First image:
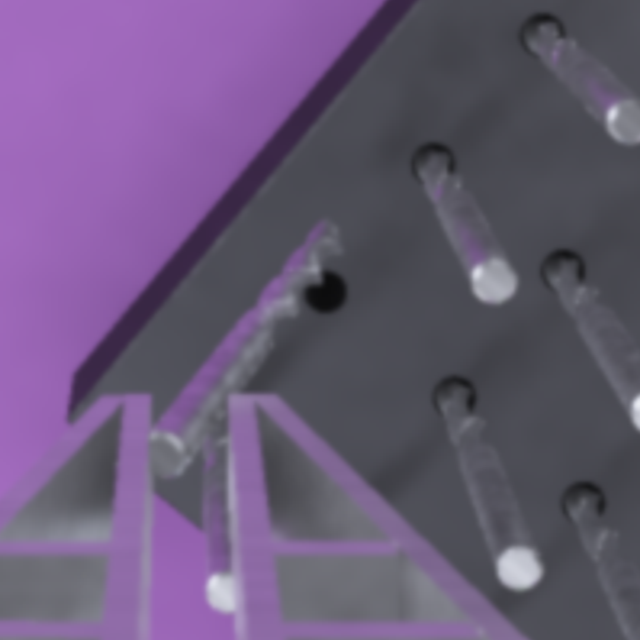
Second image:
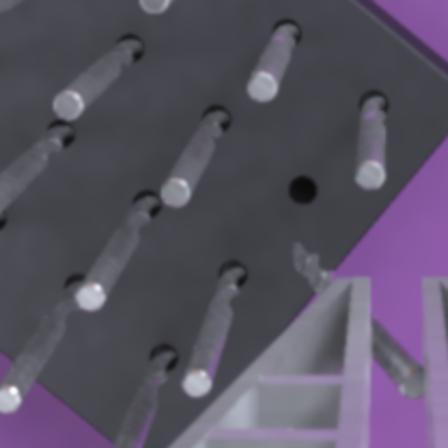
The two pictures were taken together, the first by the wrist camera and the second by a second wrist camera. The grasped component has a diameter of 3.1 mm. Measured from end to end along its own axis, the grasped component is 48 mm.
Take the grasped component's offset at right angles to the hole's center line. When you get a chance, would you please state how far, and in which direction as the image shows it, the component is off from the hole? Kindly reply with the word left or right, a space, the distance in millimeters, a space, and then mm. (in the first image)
right 1.7 mm
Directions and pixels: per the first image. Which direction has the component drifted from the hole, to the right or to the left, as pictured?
It has drifted to the right.
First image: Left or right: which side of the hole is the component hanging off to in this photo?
right
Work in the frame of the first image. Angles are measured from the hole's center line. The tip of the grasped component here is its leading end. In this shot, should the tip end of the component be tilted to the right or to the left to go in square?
It should be tilted to the left.
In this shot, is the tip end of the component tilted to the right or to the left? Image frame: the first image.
It's tilted to the right.
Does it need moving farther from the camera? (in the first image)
Yes.
